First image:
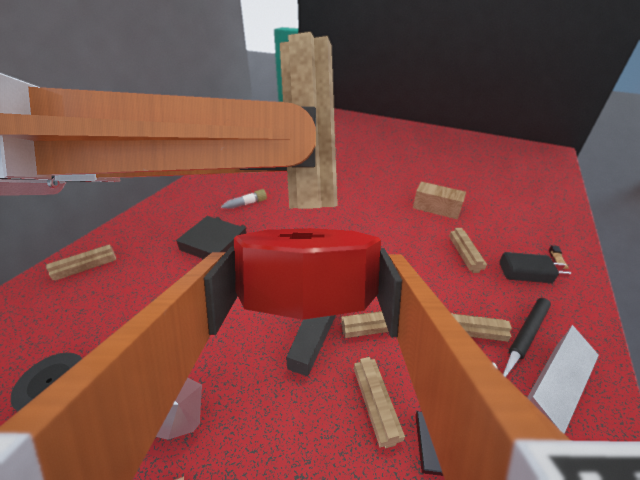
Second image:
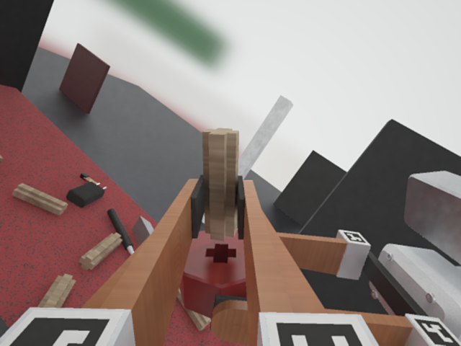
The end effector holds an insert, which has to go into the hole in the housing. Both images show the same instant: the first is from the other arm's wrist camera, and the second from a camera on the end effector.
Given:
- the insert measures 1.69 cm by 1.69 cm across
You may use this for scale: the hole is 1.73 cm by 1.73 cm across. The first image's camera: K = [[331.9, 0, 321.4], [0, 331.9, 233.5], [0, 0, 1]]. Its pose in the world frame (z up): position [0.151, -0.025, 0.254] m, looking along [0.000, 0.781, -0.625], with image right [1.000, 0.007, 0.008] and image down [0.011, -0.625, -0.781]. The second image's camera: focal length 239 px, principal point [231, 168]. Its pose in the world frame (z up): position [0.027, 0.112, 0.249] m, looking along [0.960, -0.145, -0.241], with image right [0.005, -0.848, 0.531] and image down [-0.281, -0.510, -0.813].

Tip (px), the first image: [313, 207]
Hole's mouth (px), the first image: [301, 235]
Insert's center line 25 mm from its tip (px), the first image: [310, 138]
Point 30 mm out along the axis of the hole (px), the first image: [301, 155]
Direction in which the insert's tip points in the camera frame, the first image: [0.04, 0.99, 0.13]
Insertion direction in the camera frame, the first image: [-0.01, 0.99, 0.13]
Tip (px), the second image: [221, 231]
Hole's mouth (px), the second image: [221, 252]
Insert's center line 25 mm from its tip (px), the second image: [221, 191]
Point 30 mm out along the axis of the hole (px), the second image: [221, 204]
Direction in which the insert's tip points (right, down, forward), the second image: [-0.02, 0.94, 0.33]
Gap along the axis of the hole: 11 mm
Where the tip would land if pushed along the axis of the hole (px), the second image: [220, 247]
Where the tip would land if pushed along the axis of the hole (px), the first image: [313, 235]
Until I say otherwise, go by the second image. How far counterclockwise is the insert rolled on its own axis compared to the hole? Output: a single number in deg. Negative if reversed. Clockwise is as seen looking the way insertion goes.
-12
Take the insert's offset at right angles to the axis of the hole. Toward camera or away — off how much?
5 mm away from the camera.
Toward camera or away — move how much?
5 mm toward the camera.
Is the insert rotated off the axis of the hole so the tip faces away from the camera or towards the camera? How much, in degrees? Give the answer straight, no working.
3° away
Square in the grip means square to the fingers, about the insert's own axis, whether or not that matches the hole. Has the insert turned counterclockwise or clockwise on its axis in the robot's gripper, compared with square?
Clockwise
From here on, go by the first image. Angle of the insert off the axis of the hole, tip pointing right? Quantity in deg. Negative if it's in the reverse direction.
3
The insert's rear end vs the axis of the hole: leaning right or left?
Left
